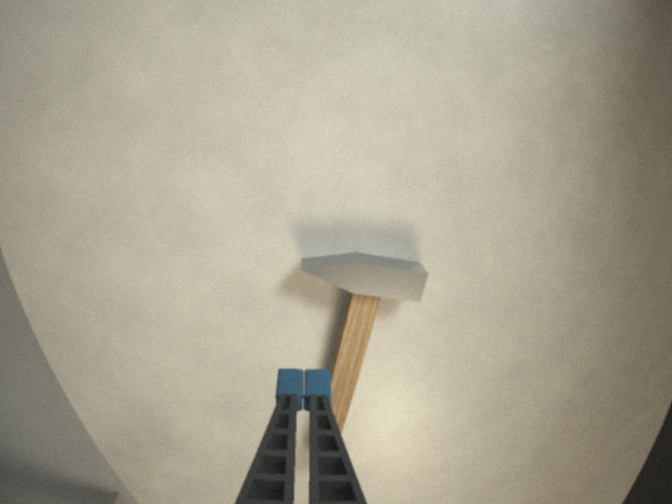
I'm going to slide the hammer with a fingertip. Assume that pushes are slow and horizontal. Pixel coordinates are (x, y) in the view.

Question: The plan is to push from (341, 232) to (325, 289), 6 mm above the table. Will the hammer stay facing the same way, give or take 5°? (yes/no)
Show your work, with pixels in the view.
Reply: In the view, it goes mostly down.
The center of mass is at (369, 291).
The push's line passes left of the center of mass.
Pushing down, left of the center of mass, turns it counterclockwise.
Answer: no
